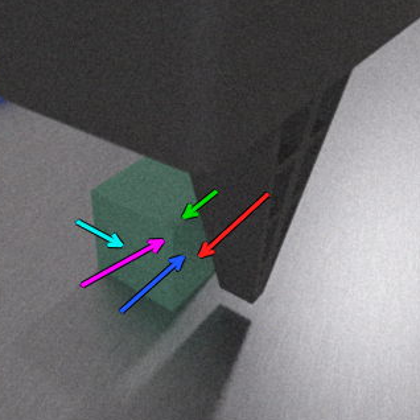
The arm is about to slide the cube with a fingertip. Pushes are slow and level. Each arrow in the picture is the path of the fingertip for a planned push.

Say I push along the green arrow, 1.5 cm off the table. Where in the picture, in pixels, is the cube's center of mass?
(163, 225)

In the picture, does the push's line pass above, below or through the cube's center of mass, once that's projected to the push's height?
Through it

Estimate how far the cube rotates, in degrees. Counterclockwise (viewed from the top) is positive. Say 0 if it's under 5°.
0
